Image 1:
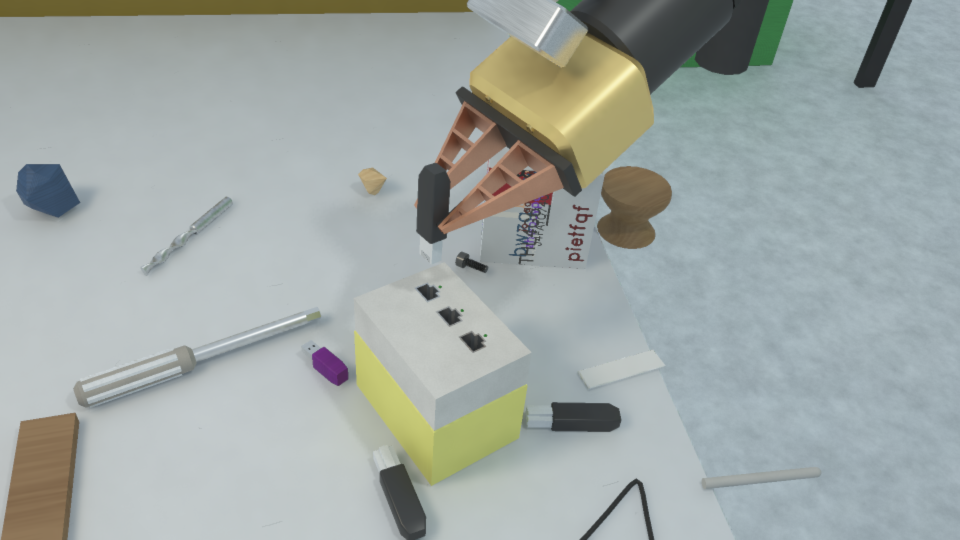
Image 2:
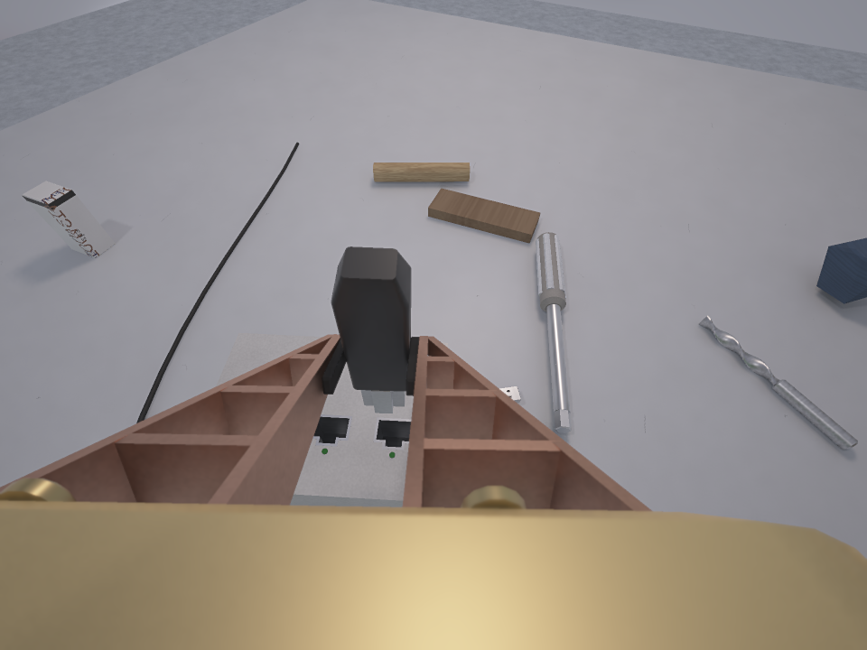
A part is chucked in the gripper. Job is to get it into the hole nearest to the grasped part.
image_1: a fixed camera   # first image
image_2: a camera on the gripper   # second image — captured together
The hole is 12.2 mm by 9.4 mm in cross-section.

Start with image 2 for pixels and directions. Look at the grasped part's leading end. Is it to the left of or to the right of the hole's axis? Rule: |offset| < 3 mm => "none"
none
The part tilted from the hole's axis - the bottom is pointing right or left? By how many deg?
Left, 2 deg
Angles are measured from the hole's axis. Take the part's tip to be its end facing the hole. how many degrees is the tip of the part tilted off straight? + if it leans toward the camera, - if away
-3°
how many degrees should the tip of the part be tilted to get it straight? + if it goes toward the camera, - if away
+3°
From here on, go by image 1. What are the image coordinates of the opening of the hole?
(427, 292)
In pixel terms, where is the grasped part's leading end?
(430, 257)
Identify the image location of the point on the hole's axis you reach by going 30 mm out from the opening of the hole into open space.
(428, 252)
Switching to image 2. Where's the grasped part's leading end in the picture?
(385, 395)
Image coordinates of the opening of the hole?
(395, 430)
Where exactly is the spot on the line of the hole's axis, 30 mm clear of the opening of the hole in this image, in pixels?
(388, 389)
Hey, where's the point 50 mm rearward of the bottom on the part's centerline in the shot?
(372, 286)
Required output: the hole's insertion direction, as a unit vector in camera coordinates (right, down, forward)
[-0.01, 0.61, 0.80]
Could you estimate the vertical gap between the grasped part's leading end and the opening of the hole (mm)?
26.6 mm
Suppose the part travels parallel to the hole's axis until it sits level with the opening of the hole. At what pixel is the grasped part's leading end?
(392, 431)
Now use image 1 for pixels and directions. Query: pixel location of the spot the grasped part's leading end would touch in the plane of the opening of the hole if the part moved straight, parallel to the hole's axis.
(429, 293)
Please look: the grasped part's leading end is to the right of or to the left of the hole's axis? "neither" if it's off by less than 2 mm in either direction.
neither
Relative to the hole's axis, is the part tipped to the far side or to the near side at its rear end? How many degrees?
Far side, 4 deg
